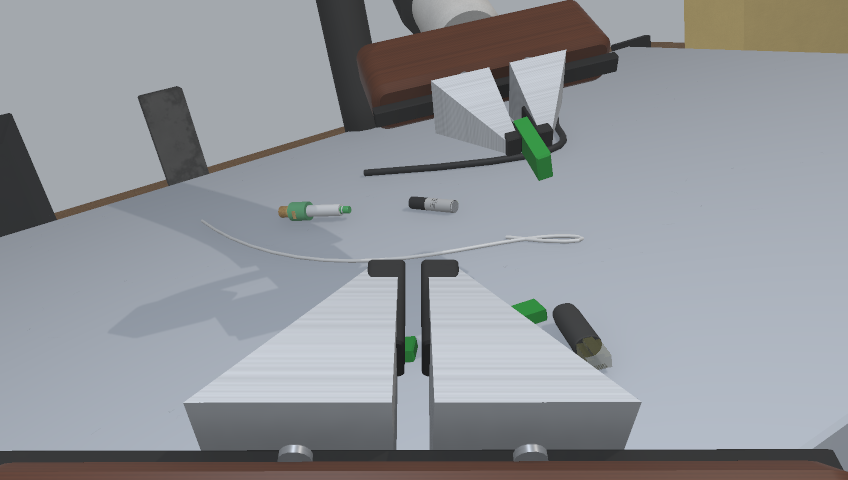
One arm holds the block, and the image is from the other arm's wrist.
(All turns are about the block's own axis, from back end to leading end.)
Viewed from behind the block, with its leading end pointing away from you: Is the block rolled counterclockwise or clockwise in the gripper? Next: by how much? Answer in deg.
7° clockwise
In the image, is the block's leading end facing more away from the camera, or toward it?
toward
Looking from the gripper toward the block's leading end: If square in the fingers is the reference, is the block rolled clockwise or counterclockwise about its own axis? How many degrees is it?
7° clockwise
